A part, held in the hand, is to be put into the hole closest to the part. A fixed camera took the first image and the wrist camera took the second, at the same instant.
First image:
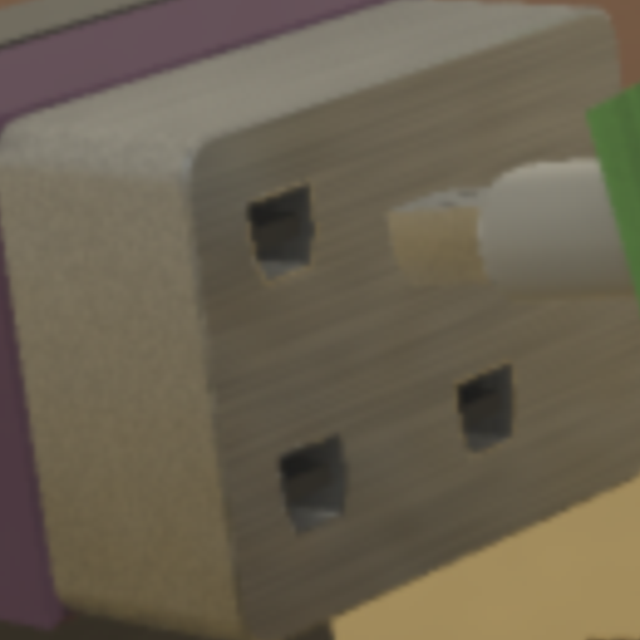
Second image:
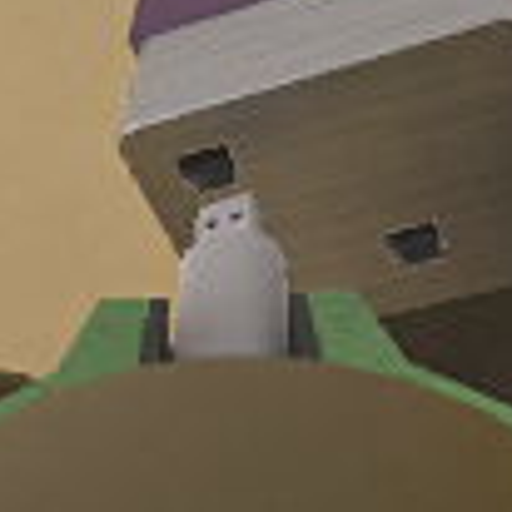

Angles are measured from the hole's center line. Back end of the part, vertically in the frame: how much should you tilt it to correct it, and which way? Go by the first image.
8°, down

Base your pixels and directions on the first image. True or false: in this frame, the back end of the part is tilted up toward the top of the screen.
True
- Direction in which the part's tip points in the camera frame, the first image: [-0.81, 0.01, 0.59]
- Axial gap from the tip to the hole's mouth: 13 mm
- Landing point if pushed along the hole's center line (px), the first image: [318, 230]
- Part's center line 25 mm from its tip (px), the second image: [231, 326]
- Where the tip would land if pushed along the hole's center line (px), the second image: [239, 166]
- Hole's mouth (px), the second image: [208, 170]
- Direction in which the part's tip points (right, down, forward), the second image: [0.02, -0.53, 0.85]
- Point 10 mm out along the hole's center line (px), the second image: [203, 211]
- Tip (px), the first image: [417, 240]
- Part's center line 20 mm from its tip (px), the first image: [594, 229]

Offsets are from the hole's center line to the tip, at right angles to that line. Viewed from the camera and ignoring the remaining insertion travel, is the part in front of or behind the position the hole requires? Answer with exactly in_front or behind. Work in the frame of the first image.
behind

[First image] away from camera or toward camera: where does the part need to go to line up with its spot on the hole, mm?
toward camera, 5 mm
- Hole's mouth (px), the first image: [283, 233]
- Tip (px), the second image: [233, 219]

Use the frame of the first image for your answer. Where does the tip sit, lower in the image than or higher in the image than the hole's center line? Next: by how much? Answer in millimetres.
Higher, 1 mm
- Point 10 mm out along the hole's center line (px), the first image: [362, 241]
